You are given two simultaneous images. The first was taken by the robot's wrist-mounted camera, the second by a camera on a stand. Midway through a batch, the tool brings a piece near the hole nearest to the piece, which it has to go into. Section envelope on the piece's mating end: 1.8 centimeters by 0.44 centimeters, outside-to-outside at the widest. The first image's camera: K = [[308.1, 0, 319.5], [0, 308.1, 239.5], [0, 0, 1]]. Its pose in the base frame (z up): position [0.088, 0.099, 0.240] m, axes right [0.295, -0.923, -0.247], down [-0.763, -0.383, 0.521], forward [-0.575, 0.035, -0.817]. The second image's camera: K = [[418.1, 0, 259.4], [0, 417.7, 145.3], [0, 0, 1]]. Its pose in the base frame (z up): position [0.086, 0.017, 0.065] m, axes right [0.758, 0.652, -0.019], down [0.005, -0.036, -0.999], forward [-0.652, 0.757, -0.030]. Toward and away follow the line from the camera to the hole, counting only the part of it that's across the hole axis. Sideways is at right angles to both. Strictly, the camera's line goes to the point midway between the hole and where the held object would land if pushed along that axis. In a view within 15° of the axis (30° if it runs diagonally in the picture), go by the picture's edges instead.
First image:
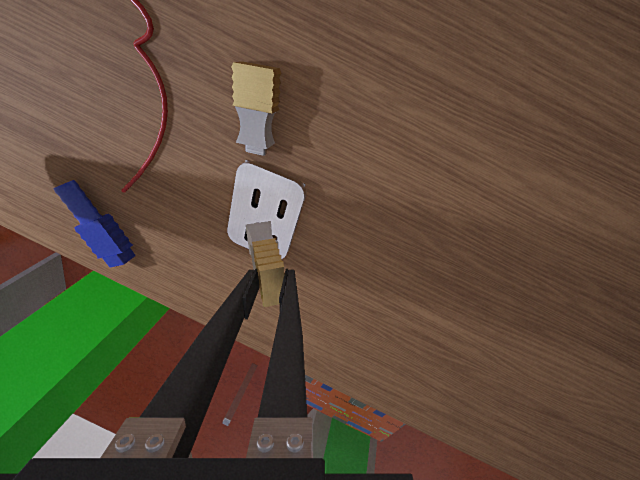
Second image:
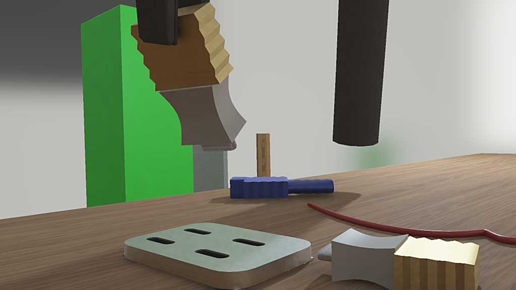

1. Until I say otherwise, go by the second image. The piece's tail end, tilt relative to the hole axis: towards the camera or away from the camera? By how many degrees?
Towards, 27 degrees

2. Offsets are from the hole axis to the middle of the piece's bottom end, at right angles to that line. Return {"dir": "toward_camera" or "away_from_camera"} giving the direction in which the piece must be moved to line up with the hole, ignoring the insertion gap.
{"dir": "away_from_camera"}

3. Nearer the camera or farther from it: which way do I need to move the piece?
Farther from it.

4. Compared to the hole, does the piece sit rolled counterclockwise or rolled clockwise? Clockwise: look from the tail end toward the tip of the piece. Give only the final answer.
Counterclockwise

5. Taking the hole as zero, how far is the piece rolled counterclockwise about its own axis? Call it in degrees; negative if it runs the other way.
+17
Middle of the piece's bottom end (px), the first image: (258, 231)
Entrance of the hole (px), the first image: (281, 209)
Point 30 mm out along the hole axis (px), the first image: (269, 225)
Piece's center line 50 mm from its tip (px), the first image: (269, 273)
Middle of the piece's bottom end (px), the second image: (219, 148)
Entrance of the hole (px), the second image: (211, 253)
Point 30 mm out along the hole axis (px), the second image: (210, 190)
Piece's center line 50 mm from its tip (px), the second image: (182, 46)
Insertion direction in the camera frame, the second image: [0.02, 1.00, 0.03]
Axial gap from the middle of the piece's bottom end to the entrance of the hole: 49.7 mm
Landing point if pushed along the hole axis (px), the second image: (222, 254)
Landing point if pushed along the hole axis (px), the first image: (281, 203)
